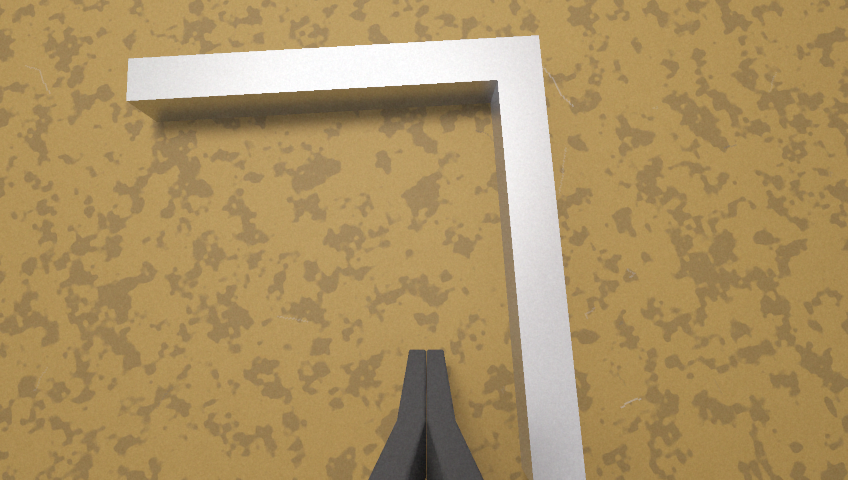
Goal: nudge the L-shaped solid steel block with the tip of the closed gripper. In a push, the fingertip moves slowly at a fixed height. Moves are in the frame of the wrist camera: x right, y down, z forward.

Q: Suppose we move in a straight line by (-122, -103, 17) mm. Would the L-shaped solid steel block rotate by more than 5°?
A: No.

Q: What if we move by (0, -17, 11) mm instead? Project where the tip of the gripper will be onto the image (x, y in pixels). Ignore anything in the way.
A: (426, 318)

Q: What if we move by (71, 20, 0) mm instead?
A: (645, 440)
